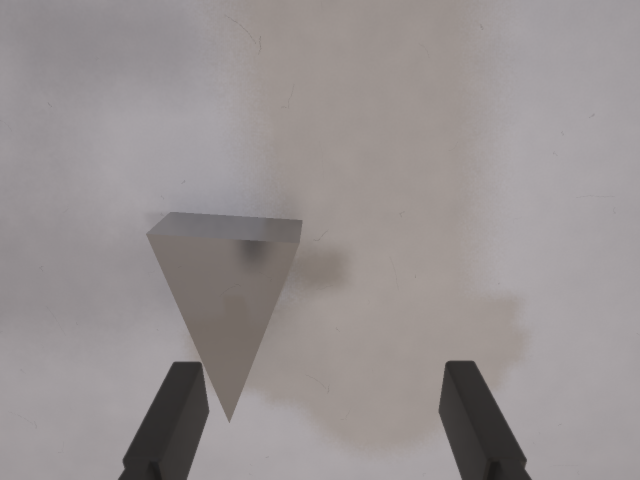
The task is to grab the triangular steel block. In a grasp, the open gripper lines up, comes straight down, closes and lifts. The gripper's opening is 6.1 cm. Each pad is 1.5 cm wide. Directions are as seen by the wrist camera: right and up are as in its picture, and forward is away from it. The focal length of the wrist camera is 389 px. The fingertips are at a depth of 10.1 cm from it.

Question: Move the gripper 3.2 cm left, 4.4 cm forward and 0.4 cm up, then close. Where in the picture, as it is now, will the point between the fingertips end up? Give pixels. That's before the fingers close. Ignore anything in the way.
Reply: (237, 333)

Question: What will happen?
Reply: The fingers miss it, and close on air.

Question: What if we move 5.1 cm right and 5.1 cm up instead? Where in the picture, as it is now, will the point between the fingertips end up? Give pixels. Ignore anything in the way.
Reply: (520, 190)

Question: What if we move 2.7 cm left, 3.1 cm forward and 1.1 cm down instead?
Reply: (242, 383)

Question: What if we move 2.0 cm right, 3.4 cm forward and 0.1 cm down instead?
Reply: (380, 354)

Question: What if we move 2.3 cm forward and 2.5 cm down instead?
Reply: (322, 438)
